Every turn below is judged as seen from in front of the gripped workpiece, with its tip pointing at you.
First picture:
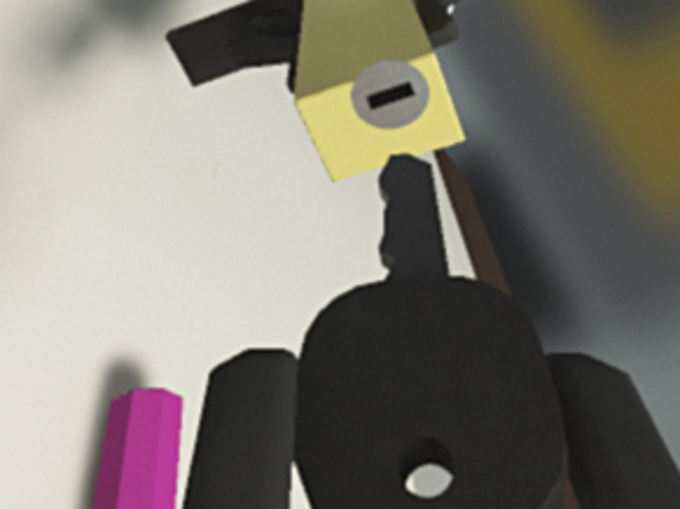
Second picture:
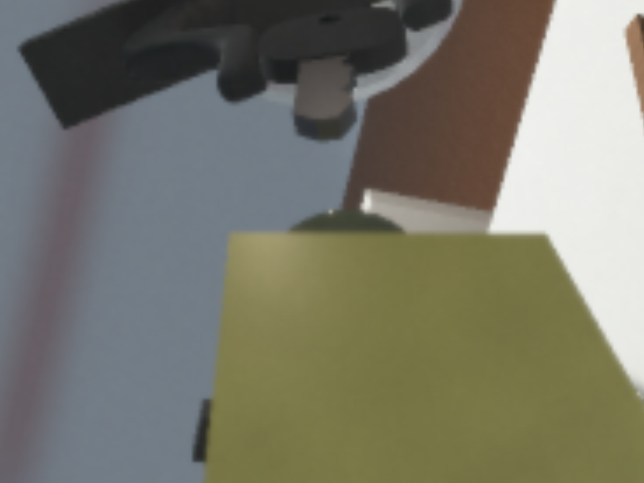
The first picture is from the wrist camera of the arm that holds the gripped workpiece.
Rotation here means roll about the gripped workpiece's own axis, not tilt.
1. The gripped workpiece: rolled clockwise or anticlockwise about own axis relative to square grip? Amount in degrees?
13° clockwise
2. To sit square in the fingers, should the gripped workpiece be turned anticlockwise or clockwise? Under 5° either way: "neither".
Anticlockwise
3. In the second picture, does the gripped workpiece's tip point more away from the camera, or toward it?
Toward
